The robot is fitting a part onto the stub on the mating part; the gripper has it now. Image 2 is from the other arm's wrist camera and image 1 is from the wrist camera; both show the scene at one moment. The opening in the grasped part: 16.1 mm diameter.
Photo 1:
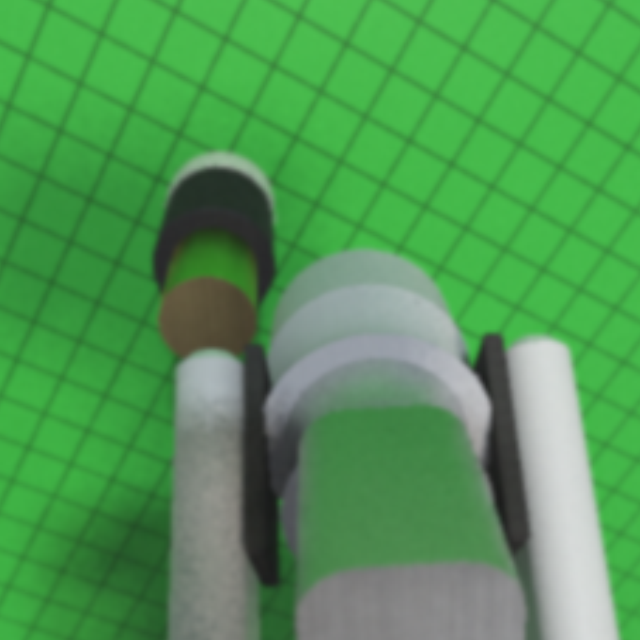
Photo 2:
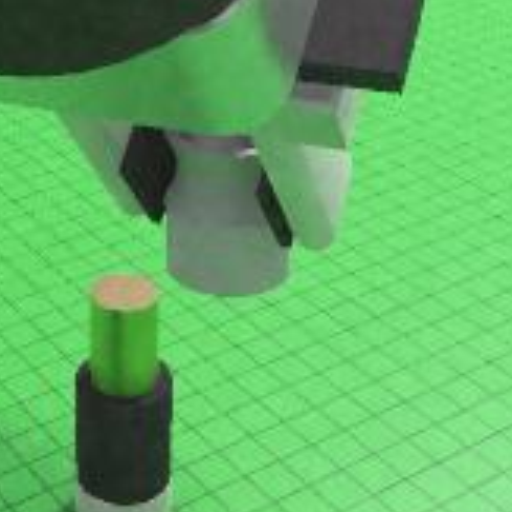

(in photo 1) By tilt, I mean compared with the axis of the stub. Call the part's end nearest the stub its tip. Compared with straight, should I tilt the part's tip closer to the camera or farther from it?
Closer to the camera.
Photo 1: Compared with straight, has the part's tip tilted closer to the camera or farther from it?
Farther from the camera.
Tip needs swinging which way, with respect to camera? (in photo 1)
Toward the camera.
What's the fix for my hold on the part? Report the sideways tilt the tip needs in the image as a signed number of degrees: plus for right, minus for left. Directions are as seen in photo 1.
-2.7°
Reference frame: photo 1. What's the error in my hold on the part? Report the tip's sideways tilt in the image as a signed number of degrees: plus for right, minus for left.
2.7°
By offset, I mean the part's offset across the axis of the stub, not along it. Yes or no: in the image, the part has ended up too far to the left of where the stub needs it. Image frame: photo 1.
No
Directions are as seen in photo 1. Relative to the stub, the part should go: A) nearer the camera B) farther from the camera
B
